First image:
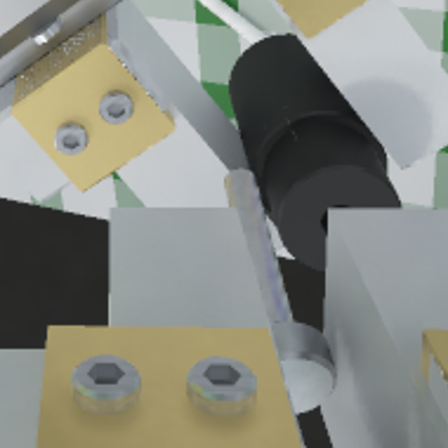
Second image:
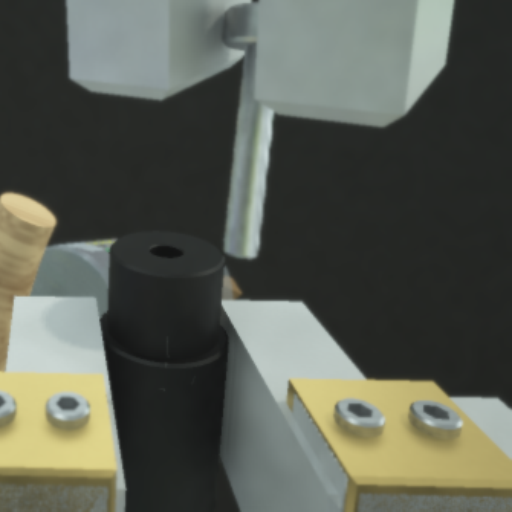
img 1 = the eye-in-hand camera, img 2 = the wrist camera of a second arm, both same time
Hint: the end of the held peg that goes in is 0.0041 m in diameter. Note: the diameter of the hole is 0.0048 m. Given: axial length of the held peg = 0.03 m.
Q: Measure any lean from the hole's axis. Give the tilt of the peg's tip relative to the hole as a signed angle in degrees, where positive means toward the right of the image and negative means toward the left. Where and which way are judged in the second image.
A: -2°
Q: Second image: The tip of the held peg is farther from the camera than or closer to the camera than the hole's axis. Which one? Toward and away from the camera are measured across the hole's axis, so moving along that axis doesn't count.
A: closer
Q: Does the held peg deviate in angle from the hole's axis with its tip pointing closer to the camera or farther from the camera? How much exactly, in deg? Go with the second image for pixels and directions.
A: closer, 13°
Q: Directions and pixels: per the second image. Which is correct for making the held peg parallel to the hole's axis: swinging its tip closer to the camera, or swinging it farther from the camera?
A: farther
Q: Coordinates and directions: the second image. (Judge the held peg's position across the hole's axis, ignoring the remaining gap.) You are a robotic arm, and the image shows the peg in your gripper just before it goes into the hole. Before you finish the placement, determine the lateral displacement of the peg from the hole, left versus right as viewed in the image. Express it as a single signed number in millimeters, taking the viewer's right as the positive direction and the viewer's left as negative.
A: +10 mm
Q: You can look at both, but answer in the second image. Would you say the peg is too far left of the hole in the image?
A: No
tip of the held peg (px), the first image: (239, 179)
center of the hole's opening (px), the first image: (340, 221)
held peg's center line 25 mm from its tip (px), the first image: (280, 347)
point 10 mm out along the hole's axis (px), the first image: (358, 266)
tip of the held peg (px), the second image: (240, 255)
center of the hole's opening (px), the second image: (166, 250)
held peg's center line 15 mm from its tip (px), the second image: (253, 132)
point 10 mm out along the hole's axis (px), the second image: (169, 187)
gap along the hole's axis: 7 mm
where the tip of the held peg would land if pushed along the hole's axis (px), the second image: (235, 307)
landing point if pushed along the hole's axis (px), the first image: (232, 151)
